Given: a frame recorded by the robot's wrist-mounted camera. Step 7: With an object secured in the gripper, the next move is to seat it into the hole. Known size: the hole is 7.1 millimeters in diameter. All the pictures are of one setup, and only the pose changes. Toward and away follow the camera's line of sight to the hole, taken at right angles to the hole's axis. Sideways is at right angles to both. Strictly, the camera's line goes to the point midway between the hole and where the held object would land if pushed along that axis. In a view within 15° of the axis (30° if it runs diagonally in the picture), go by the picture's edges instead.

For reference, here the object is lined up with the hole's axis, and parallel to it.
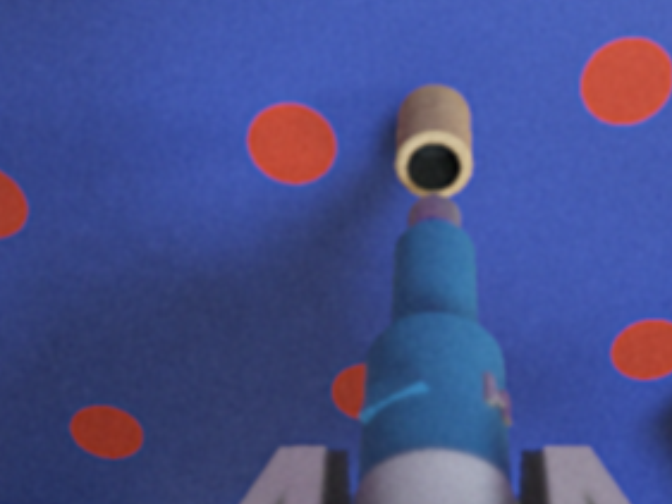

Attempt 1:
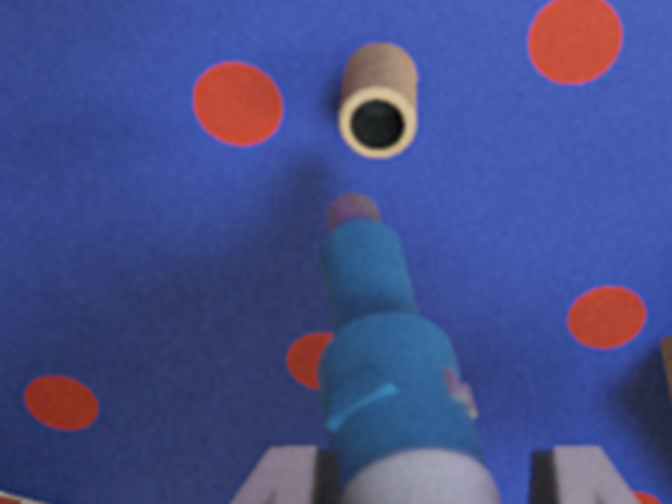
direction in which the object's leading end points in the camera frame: [-0.16, -0.72, 0.68]

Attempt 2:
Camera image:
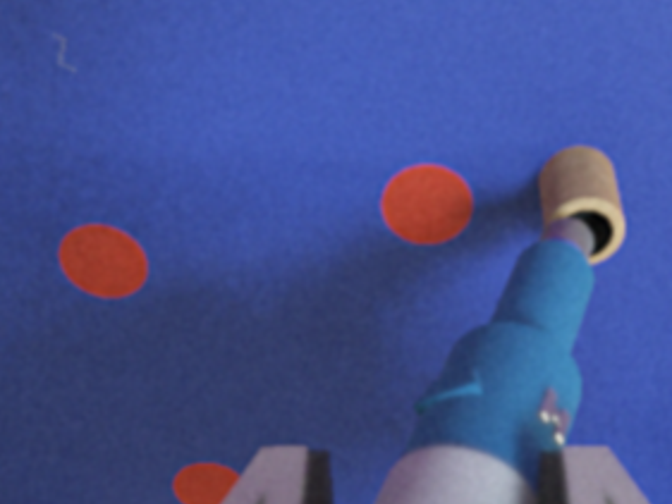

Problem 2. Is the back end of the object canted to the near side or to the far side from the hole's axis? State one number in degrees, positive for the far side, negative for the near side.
-6
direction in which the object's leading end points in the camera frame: [0.29, -0.66, 0.69]

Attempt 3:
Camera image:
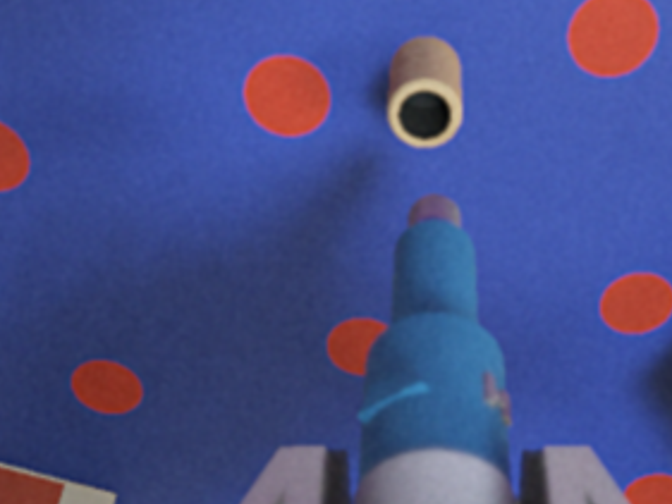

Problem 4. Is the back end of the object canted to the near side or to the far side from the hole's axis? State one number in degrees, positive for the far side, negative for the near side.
0
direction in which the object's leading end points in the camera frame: [0.01, -0.72, 0.69]

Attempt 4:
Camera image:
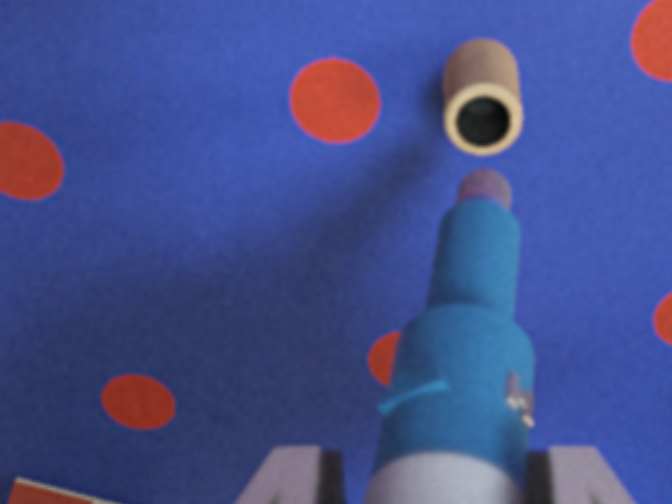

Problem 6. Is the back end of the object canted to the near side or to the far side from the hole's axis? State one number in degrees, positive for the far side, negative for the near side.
4
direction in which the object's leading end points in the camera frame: [0.11, -0.76, 0.64]

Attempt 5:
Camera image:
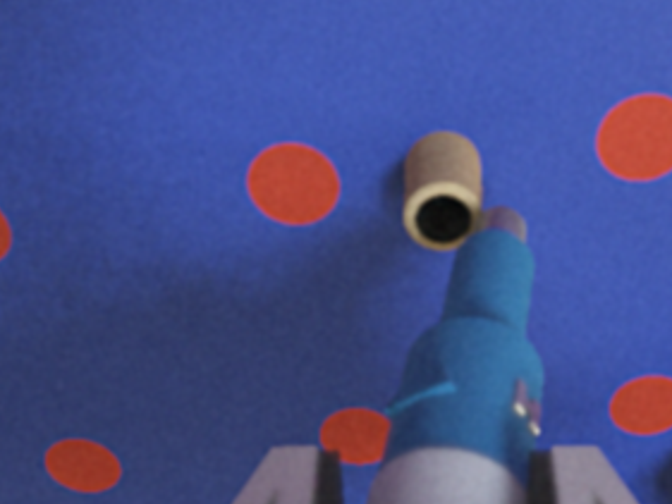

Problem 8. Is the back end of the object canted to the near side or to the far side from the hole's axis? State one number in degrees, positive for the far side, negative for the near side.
-2
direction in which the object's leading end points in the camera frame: [0.15, -0.69, 0.70]

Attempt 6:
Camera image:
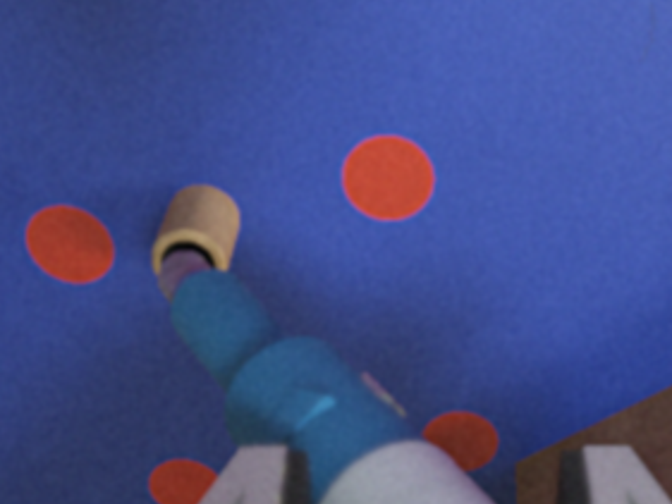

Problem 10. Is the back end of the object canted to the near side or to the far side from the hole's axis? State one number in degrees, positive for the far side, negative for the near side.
-14
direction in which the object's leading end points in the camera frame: [-0.51, -0.57, 0.64]

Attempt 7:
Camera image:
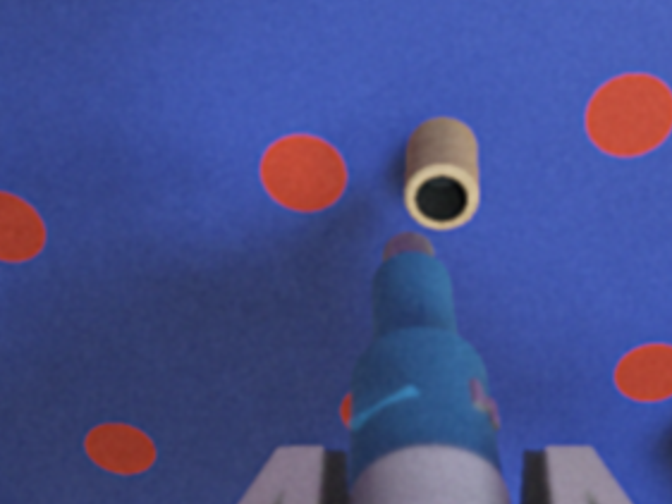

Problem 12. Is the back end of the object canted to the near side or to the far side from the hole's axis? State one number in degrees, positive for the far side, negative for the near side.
-6
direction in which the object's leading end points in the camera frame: [-0.04, -0.64, 0.76]
